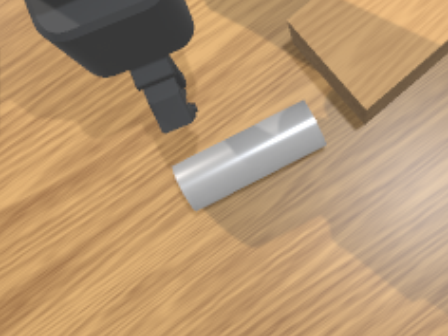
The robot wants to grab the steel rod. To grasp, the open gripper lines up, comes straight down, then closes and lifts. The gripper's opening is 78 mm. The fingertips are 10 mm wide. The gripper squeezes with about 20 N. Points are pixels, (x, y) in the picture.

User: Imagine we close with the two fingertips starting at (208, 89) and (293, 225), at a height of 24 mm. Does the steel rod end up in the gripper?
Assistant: No
